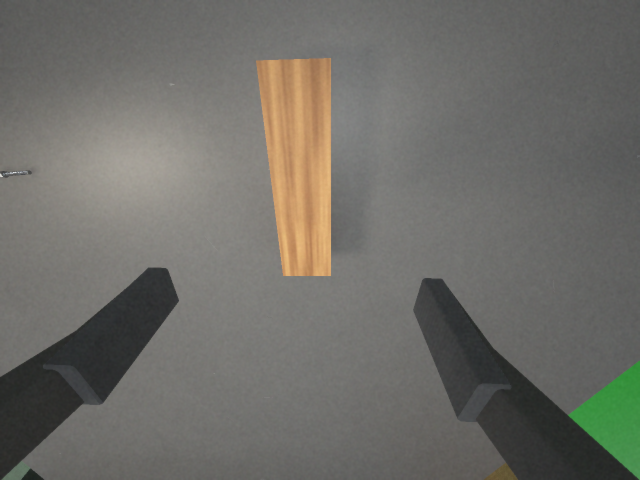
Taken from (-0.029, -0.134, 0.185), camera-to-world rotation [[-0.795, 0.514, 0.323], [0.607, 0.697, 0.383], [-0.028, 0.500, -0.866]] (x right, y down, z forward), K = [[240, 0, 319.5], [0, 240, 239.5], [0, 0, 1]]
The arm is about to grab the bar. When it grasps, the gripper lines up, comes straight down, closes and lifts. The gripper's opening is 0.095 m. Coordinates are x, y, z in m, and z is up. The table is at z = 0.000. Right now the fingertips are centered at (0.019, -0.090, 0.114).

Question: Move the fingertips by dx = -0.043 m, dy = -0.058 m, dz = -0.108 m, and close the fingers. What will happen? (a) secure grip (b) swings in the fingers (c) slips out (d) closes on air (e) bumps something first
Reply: a
